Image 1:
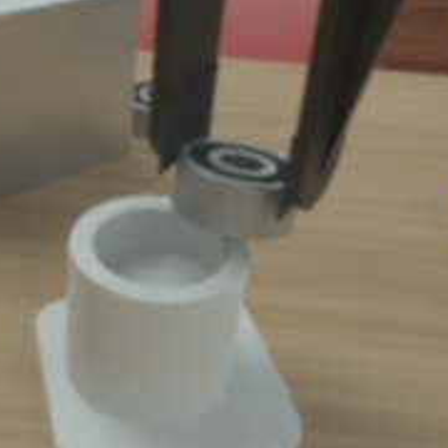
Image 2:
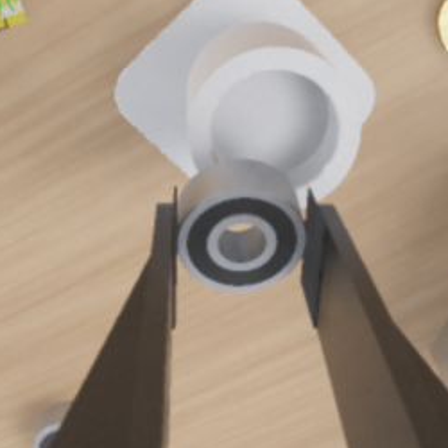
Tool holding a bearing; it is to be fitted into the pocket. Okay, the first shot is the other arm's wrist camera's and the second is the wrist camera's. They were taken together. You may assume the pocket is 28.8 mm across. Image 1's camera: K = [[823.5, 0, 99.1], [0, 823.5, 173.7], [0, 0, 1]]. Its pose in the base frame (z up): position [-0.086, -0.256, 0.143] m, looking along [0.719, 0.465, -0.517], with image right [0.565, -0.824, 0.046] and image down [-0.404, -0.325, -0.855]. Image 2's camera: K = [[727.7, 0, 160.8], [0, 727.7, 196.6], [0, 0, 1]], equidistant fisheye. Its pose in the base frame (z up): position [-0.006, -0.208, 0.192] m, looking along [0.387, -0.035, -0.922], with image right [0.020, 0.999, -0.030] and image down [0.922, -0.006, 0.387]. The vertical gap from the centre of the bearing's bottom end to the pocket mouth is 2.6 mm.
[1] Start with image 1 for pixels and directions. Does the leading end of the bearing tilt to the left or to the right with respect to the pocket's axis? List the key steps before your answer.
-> Leading end at (231, 211)
10 mm back along its center line: (240, 170)
If it were straight, that would be at (237, 173)
The difference has a component of 2.9 px to the right
At about 4.6 px/mm, that's 2.9 / 4.6 = 0.6 mm
Its back end leans asin(0.6 / 10) = 3° that way, so its leading end points to the left
Answer: left
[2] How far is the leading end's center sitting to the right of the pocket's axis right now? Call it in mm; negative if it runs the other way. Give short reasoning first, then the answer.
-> Leading end at (231, 211), pocket at (159, 244)
Gap along the axis ≈ 2.6 mm
Pushed straight in, it lands at (230, 221)
Its miss has a component of 67.3 px to the right
Scale that way ≈ 4.55 px/mm
Offset = 67.3 / 4.55 = 14.8 mm
Answer: 14.8
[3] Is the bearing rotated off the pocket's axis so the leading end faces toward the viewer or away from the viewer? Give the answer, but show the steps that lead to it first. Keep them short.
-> Leading end at (231, 211)
10 mm back along its center line: (240, 170)
If it were straight, that would be at (237, 173)
The difference has a component of 3.8 px away from the viewer
At about 2.28 px/mm, that's 3.8 / 2.28 = 1.7 mm
Its back end leans asin(1.7 / 10) = 10° that way, so its leading end points toward the viewer
Answer: toward
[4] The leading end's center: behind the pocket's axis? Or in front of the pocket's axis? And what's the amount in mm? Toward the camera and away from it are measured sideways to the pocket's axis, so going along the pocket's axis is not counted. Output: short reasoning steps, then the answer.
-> Image 1: leading end at (231, 211), pocket at (159, 244)
Image 2: leading end at (238, 211), pocket at (275, 133)
Let g be the gap along the axis, d the offset away from image 1's camera, and s the offset to the right in image 1
s ≈ 14.8 mm
In image 1 it looks 9.2 mm out along the axis: 0.81 g + 0.58 d - 0.03 s = 9.2
In image 2 it looks 13.6 mm out along the axis: 0.33 g + 0.94 d + 0.04 s = 13.6
Solving: g = 2.7 mm, d = 12.9 mm
Answer: 12.9 mm behind
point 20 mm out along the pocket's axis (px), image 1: (167, 164)
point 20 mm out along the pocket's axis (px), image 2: (287, 164)
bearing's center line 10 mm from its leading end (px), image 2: (241, 238)
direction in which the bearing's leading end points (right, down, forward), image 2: [0.01, -0.55, 0.84]
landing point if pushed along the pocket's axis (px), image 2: (237, 207)
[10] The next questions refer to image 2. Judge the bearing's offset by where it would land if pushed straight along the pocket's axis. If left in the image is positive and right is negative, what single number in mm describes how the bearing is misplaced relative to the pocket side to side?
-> +12.5 mm
